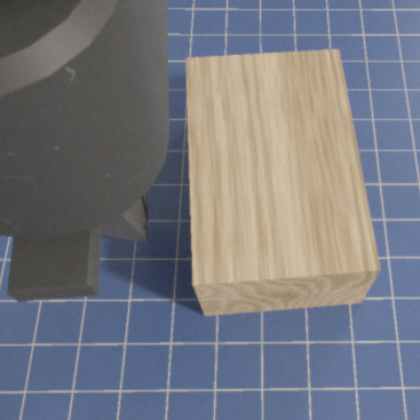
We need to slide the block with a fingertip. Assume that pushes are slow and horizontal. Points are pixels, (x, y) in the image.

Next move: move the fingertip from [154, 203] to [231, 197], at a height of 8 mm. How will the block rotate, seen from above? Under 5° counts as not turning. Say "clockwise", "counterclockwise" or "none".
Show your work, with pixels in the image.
In the image, it goes mostly right.
The center of mass is at [273, 180]. Projected to the push's height, it's at [272, 192].
The push's line passes through the center of mass.
Pushing right, through the center of mass, slides it with almost no turn.
Answer: none
